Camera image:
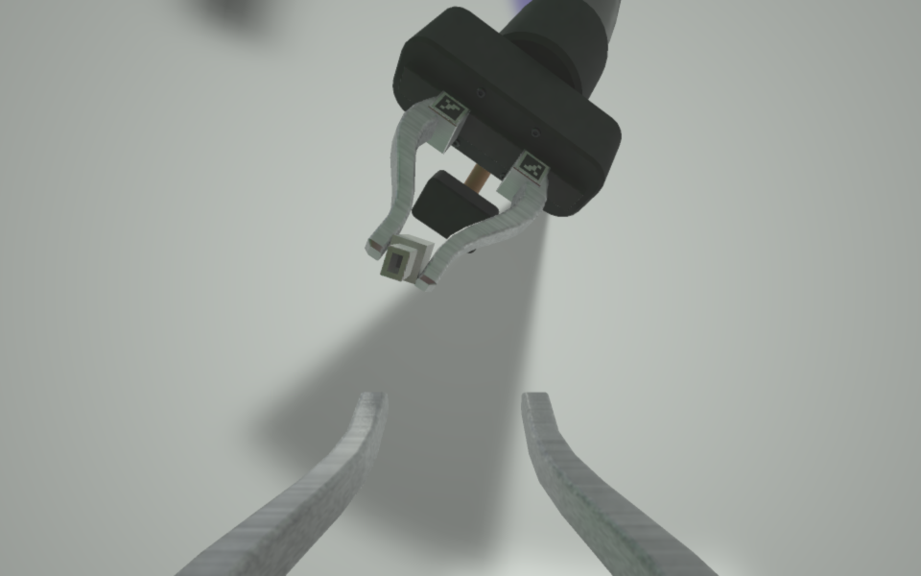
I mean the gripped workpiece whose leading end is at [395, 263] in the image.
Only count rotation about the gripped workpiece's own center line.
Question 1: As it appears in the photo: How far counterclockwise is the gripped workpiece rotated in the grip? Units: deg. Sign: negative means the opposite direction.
16
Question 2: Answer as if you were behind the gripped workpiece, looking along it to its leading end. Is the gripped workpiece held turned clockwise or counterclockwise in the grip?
clockwise
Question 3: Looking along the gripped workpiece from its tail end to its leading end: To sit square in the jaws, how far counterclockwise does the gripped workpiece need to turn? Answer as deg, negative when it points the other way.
16
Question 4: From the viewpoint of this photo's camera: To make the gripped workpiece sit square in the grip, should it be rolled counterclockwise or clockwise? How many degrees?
16° clockwise
